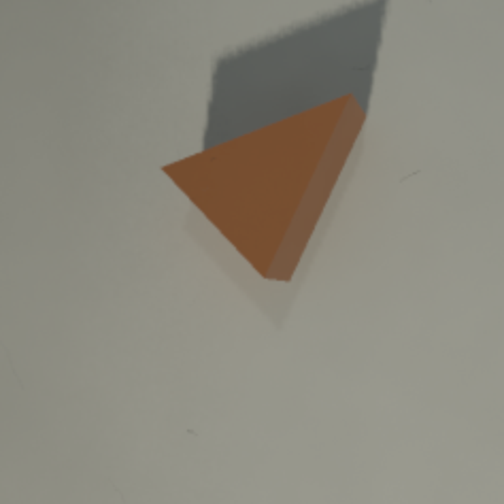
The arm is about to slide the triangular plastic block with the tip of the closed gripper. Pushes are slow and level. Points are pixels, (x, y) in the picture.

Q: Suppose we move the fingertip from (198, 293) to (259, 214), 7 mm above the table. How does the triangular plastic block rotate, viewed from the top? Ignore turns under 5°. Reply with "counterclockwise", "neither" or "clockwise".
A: neither
